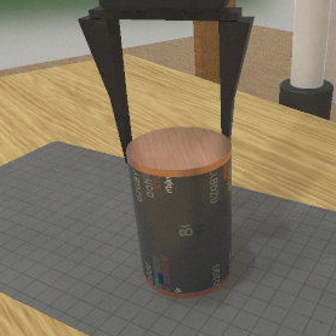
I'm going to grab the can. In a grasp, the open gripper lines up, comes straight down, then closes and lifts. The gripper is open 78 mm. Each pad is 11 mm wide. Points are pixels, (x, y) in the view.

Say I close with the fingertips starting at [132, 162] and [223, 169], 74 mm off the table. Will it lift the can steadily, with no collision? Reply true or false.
false
